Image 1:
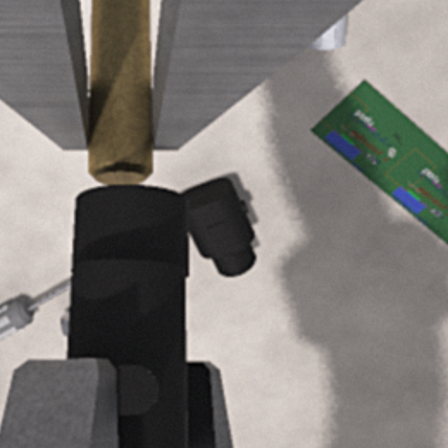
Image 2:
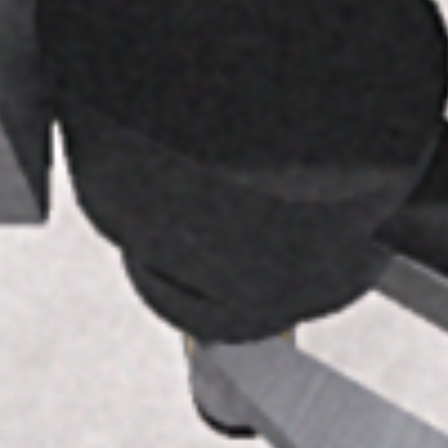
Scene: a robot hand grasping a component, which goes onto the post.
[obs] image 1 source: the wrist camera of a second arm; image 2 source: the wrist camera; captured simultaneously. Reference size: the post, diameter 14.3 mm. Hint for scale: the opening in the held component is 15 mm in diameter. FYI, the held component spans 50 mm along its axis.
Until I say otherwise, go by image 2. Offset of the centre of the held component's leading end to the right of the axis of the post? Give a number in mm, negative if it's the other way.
0
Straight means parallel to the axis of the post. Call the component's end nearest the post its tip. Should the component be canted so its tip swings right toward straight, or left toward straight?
Right
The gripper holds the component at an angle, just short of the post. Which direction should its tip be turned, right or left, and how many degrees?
Right, 2 degrees
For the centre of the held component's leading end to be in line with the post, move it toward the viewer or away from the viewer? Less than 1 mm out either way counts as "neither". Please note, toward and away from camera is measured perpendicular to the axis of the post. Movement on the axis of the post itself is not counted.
away
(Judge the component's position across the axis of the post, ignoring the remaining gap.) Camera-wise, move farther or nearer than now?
Farther
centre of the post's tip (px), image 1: (120, 179)
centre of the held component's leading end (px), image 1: (131, 200)
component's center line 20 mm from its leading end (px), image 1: (129, 297)
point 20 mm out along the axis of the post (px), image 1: (120, 273)
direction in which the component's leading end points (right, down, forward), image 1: [0.03, -0.92, 0.39]
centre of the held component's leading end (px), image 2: (233, 232)
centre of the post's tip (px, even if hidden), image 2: (231, 220)
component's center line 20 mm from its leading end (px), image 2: (236, 166)
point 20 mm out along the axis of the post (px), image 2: (227, 157)
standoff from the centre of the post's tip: 5 mm
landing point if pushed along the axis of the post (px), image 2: (234, 246)
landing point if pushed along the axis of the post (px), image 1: (131, 176)
